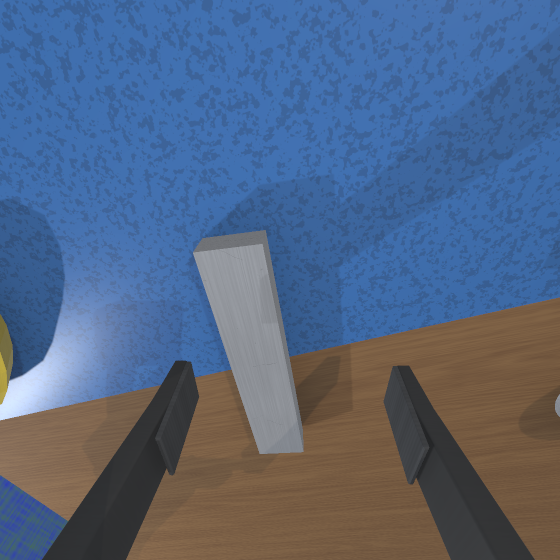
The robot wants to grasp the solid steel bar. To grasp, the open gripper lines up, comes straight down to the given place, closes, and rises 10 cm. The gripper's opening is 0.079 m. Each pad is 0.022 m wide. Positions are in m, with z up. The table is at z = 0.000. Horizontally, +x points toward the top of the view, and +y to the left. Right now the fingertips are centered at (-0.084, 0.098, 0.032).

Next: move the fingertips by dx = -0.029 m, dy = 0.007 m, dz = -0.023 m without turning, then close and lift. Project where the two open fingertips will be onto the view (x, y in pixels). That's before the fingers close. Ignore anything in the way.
(203, 381) and (352, 384)

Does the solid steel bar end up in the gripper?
Yes.

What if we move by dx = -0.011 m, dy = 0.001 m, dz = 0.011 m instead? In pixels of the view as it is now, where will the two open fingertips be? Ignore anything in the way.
(188, 420) and (386, 426)

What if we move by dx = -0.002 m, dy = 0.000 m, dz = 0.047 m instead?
(149, 515) and (433, 527)
